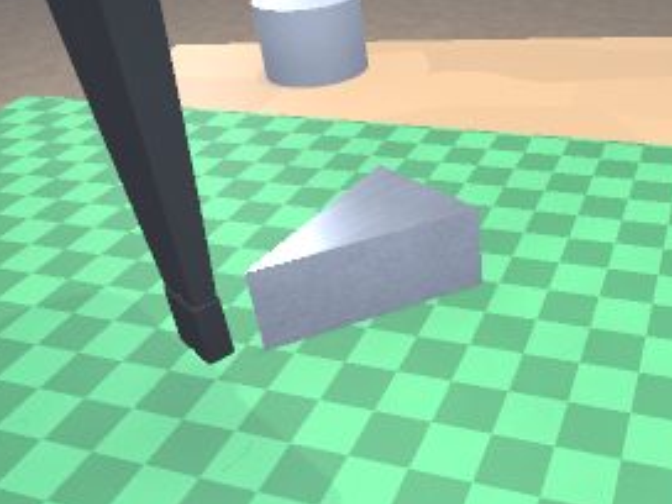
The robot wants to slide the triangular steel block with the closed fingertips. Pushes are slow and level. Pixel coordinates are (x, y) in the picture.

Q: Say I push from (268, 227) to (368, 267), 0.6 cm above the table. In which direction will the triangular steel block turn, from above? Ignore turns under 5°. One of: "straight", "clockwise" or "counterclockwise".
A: straight
